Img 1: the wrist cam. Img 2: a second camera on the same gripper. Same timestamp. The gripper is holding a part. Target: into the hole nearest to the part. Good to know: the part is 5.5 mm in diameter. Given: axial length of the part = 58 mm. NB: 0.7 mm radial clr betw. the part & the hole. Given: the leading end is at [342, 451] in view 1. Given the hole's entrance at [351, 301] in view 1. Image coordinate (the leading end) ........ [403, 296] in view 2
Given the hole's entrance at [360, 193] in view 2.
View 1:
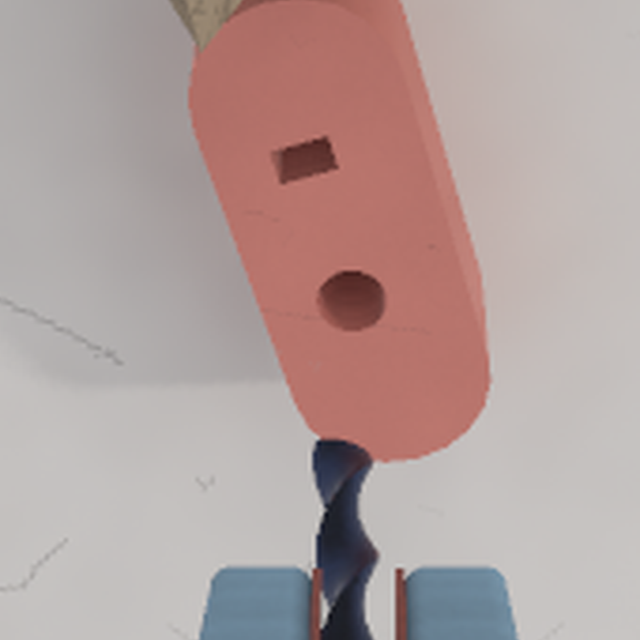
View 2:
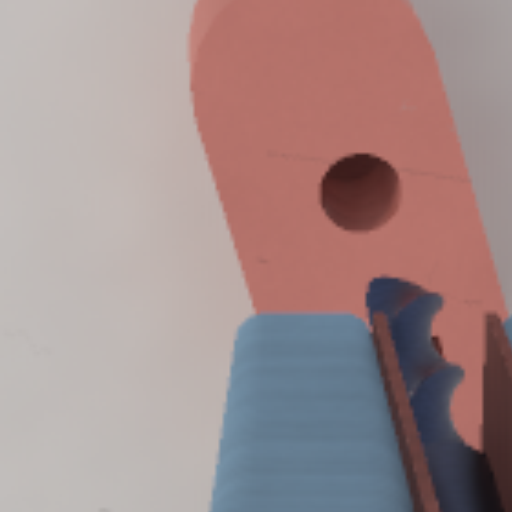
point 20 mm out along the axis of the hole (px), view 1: [351, 413]
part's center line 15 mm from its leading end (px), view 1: [347, 554]
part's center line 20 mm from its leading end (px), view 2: [427, 403]
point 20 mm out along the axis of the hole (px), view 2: [384, 275]
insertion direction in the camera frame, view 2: [0.00, -0.25, 0.97]
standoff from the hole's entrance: 25.6 mm
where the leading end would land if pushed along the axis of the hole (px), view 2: [369, 188]
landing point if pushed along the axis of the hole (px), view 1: [344, 304]
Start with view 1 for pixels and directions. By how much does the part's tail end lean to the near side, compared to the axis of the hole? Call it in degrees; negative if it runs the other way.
-1
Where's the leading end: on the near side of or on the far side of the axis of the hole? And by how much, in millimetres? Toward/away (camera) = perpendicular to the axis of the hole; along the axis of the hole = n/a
0.4 mm to the far side
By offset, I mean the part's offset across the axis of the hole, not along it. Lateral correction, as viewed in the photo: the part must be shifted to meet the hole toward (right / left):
Right
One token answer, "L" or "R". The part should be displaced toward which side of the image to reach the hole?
R
